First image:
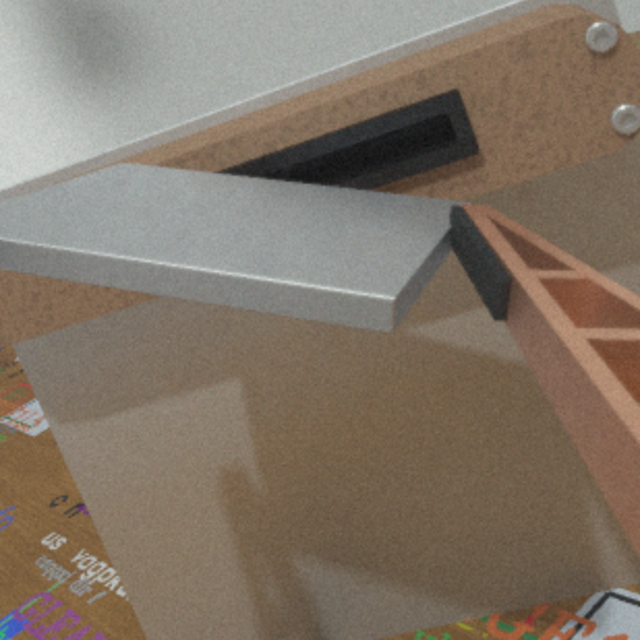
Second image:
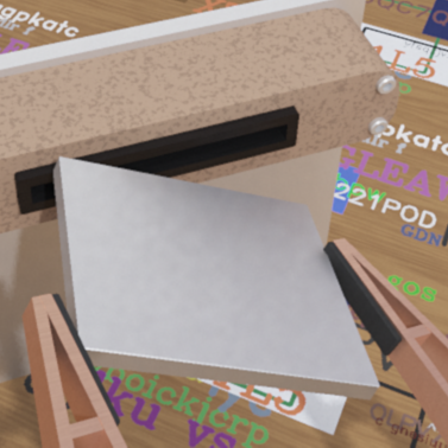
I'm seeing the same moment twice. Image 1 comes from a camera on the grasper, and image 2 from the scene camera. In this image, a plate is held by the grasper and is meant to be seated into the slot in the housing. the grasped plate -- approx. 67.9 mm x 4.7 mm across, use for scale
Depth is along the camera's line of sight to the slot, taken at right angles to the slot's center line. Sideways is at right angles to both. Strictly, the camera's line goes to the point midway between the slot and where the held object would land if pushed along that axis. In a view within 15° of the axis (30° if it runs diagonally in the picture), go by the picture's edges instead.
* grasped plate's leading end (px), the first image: [284, 193]
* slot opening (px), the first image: [281, 185]
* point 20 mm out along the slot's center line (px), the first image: [266, 213]
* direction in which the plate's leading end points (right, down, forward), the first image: [0.36, -0.18, 0.92]
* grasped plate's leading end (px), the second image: [185, 188]
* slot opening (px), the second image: [163, 162]
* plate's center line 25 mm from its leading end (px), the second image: [203, 259]
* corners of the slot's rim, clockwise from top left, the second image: [30, 187], [287, 124], [286, 140], [32, 203]
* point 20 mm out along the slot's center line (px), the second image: [189, 220]
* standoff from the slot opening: 10.4 mm
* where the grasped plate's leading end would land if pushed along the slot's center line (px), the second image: [171, 159]
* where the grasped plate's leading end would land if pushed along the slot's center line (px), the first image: [291, 179]
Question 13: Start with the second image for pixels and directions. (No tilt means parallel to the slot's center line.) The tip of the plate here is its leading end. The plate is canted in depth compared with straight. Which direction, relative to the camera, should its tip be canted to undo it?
Toward the camera
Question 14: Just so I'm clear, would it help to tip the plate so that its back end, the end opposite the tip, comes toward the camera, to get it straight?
No
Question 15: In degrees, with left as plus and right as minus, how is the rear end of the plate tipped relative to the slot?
+7°
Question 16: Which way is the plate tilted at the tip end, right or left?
Right
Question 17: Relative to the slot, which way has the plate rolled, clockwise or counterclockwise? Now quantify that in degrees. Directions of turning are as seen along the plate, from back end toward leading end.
23° clockwise
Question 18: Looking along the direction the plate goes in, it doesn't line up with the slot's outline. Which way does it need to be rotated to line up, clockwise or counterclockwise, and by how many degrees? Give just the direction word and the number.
counterclockwise 23
